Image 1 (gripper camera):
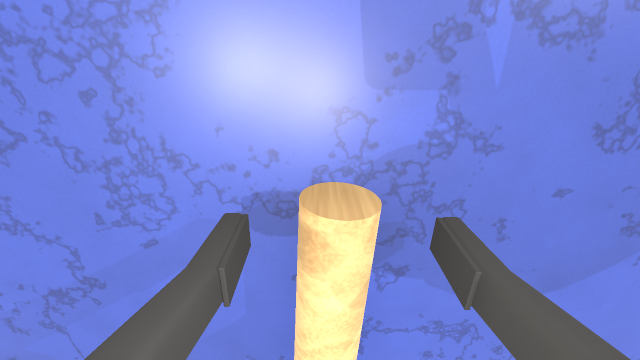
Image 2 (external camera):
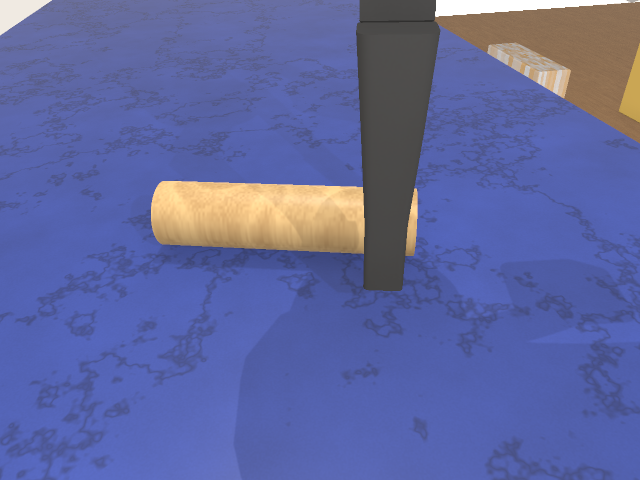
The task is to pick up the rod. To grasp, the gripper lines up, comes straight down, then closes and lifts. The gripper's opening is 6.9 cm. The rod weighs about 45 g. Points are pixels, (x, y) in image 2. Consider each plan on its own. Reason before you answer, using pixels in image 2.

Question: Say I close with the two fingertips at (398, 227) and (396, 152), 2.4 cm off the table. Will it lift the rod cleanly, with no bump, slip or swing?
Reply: Way in: clear.
The fingers overlap it by 0.5 cm from their tips.
They meet a corner or a slope.
That's too steep for friction to hold.
Answer: No.

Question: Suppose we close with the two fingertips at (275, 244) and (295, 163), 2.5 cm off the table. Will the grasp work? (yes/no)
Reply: Way in: clear.
The fingers overlap it by 0.4 cm from their tips.
They meet a corner or a slope.
That's too steep for friction to hold.
Answer: no

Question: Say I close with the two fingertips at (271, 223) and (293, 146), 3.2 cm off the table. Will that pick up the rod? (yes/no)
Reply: Way in: clear.
Between the pads: nothing. They close 0.3 cm short of it.
Answer: no

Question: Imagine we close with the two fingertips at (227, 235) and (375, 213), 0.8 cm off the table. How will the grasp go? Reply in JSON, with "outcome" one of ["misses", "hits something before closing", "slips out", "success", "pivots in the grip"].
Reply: Way in: a finger hits the rod at (219, 188).
Answer: {"outcome": "hits something before closing"}

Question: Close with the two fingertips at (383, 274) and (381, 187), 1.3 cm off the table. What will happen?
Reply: Way in: clear.
The fingers overlap it by 1.6 cm from their tips.
Width at the pads: 2.9 cm
Once gripped, the pads press on it head-on.
Weight: about 45 g
Center of mass: (286, 217), 4.3 cm horizontally from the middle of where it's gripped
The pads can hold that.
Answer: It's held firmly, and lifts cleanly.
